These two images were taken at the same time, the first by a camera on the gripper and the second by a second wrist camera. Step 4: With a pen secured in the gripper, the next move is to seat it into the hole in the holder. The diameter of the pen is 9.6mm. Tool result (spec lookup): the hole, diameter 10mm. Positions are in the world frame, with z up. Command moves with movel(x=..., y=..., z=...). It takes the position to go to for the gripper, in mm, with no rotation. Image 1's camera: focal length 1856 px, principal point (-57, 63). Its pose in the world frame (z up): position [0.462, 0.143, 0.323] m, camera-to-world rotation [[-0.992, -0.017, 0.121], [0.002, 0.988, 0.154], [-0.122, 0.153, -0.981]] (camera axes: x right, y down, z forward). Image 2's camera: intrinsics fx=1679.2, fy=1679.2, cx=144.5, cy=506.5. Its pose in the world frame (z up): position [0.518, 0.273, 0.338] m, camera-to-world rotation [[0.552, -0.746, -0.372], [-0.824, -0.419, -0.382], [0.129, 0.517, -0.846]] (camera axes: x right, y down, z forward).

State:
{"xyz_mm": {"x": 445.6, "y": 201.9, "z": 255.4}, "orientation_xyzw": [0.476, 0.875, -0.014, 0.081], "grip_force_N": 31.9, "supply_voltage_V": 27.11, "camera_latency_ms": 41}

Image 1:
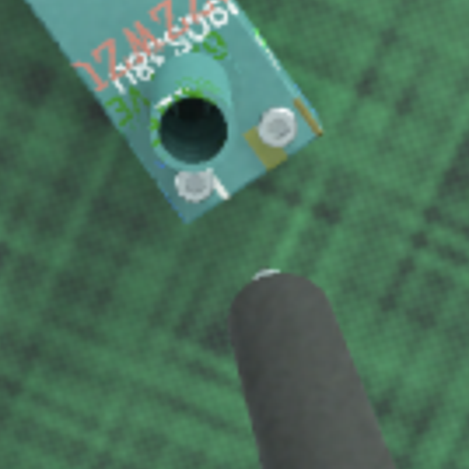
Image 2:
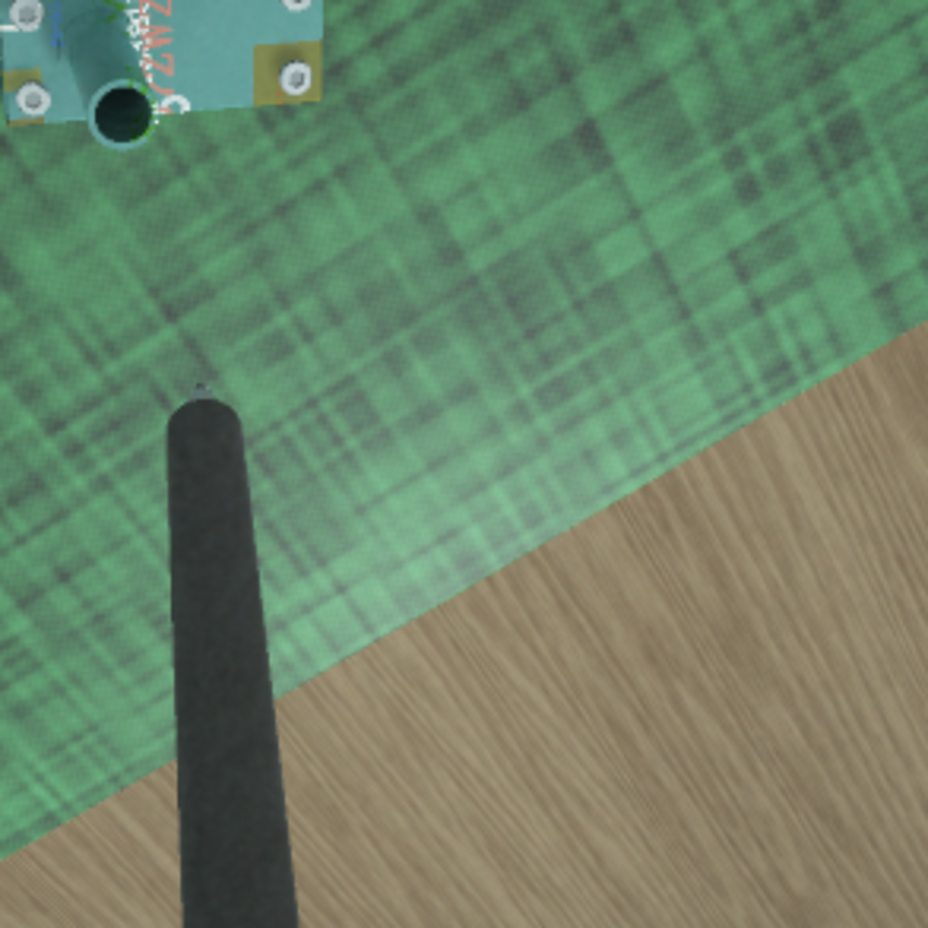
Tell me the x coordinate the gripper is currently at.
445.6
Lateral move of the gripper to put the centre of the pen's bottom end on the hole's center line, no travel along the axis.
movel(x=451.6, y=205.3, z=255.4)
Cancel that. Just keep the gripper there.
movel(x=445.6, y=201.9, z=255.4)
